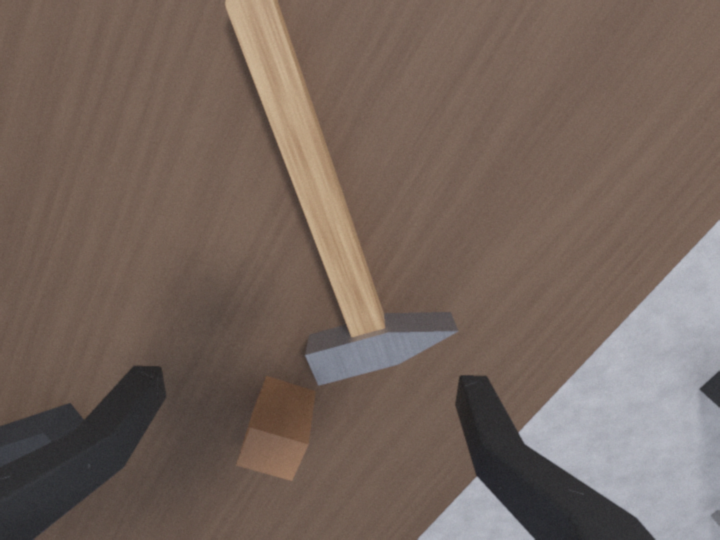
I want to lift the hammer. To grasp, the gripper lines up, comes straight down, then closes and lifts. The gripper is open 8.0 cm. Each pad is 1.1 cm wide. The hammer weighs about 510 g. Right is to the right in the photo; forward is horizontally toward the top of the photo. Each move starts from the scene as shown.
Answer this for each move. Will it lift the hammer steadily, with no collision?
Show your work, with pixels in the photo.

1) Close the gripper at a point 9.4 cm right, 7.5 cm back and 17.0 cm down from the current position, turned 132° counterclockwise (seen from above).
Open fingertips: (441, 277) and (506, 354)
Their height above the table: 1.3 cm
Way in: clear.
Between the pads: nothing. They close 0.7 cm to the side of it.
Answer: No

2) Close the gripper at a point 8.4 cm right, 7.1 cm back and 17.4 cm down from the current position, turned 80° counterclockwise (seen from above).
Open fingertips: (443, 356) and (478, 256)
Their height above the table: 0.9 cm
Way in: clear.
The fingers overlap it by 1.8 cm from their tips.
They only catch its edge, so the first finger pushes it aside.
Answer: No
